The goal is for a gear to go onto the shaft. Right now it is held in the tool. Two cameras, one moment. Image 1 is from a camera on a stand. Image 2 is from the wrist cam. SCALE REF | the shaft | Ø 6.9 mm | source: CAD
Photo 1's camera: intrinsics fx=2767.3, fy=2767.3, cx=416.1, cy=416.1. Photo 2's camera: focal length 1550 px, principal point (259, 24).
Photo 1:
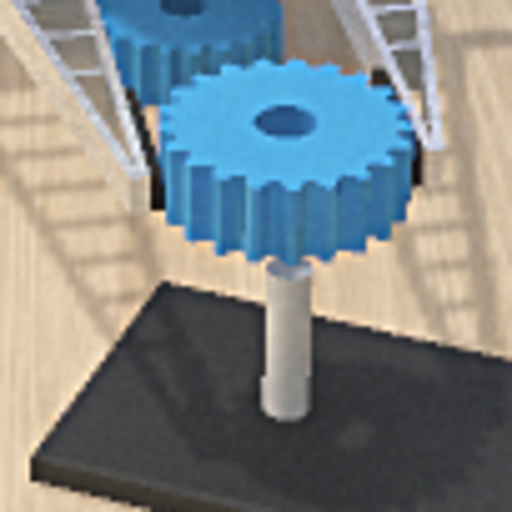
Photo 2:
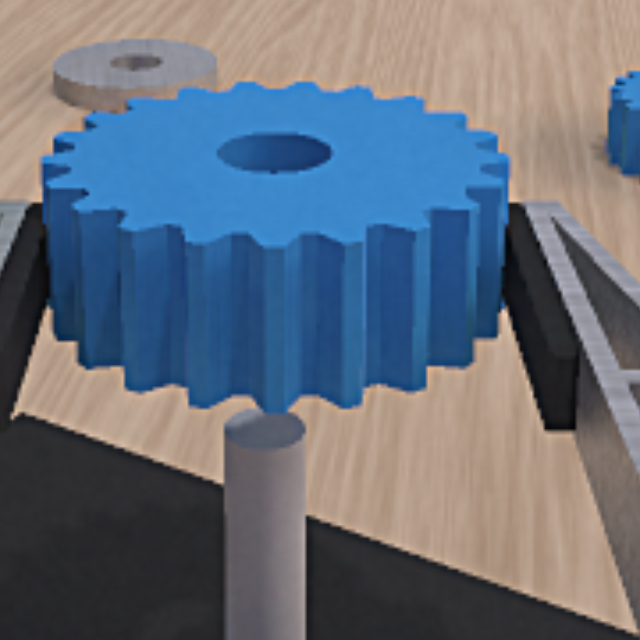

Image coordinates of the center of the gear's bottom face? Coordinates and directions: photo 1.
(284, 196)
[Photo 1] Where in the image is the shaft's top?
(289, 267)
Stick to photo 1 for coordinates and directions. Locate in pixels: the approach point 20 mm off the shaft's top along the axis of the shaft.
(292, 151)
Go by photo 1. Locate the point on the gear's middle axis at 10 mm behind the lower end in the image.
(285, 137)
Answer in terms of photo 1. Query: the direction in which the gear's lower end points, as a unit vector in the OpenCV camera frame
[-0.05, 0.80, 0.60]
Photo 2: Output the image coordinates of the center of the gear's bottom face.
(275, 297)
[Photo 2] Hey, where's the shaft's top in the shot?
(264, 428)
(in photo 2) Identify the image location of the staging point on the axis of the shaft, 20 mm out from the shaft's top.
(263, 207)
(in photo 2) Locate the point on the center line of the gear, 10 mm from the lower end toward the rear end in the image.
(275, 183)
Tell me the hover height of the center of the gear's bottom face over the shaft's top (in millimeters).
12.2 mm
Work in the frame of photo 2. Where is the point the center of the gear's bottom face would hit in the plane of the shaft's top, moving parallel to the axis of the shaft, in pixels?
(276, 430)
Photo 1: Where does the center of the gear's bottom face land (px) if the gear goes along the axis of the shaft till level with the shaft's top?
(282, 266)
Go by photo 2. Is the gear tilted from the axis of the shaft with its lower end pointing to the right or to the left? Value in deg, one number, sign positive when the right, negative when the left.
0
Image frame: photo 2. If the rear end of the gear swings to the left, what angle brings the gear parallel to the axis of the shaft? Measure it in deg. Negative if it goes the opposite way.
0
